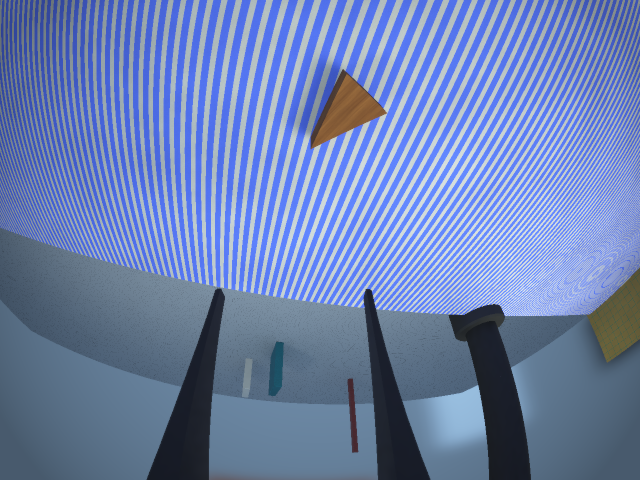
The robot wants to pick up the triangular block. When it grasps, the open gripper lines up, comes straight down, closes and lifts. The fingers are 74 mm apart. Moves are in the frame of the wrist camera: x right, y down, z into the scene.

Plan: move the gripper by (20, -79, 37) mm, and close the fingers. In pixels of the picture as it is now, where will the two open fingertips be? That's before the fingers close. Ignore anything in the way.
(272, 162) and (383, 164)

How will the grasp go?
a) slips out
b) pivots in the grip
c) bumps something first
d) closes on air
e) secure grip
d

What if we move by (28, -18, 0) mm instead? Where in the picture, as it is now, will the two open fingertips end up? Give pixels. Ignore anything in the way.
(274, 259) and (416, 257)

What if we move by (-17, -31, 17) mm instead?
(207, 233) and (331, 233)
